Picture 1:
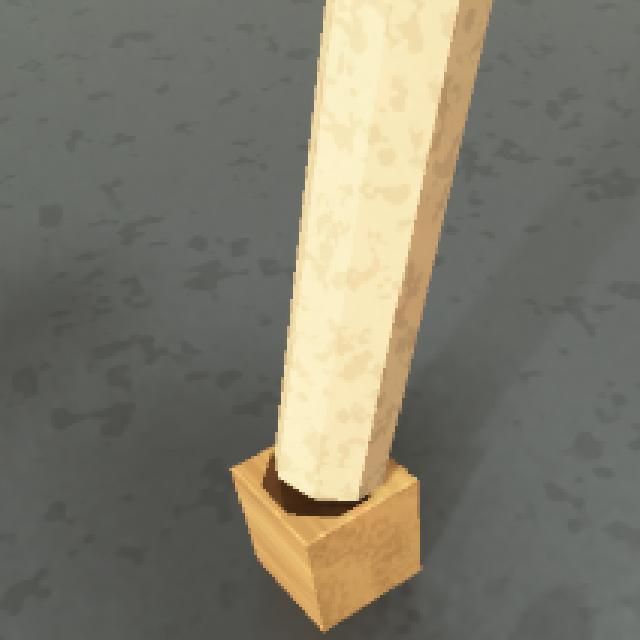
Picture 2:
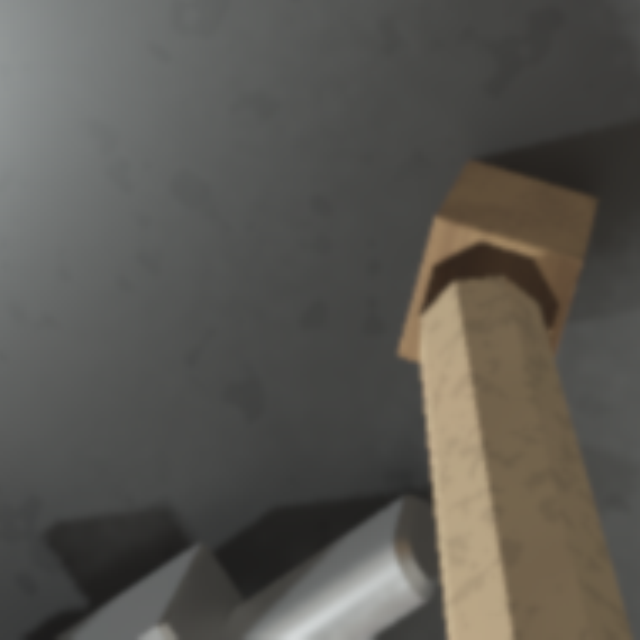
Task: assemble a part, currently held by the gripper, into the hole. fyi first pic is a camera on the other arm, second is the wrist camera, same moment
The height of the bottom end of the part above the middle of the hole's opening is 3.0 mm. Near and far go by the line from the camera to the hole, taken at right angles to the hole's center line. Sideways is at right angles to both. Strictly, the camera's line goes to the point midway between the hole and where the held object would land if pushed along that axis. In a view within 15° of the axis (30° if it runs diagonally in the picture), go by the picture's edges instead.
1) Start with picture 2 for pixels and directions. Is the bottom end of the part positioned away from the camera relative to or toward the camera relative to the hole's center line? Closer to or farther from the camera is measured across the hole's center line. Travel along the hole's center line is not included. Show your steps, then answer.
Picture 2: leading end at (480, 333), hole at (489, 309)
Picture 1: leading end at (328, 468), hole at (323, 472)
Let g be the gap along the axis, d the offset away from picture 2's camera, and s the offset to the right in picture 2
s ≈ 0.1 mm
In picture 2 it looks 3.6 mm out along the axis: 0.47 g + 0.88 d = 3.6
In picture 1 it looks 0.7 mm out along the axis: 0.72 g - 0.64 d + 0.27 s = 0.7
Solving: g = 3.1 mm, d = 2.4 mm
So: away

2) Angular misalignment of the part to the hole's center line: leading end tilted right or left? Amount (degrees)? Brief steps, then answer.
Leading end at (480, 333)
50 mm back along its center line: (528, 587)
If it were straight, that would be at (393, 556)
The difference has a component of 137.5 px right
At about 9.12 px/mm, that's 137.5 / 9.12 = 15.1 mm
Its tail end leans asin(15.1 / 50) = 18° that way, so its leading end points left
So: 18° left

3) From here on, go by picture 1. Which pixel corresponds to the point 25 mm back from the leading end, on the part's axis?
(352, 328)

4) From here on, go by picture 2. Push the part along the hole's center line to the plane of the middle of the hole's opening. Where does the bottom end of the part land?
(484, 323)

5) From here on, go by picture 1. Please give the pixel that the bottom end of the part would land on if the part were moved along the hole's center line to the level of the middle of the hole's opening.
(330, 480)

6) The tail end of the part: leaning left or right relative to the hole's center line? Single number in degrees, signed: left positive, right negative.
-16

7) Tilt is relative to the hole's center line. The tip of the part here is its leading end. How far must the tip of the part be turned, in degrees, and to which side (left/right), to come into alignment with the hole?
16 degrees, right
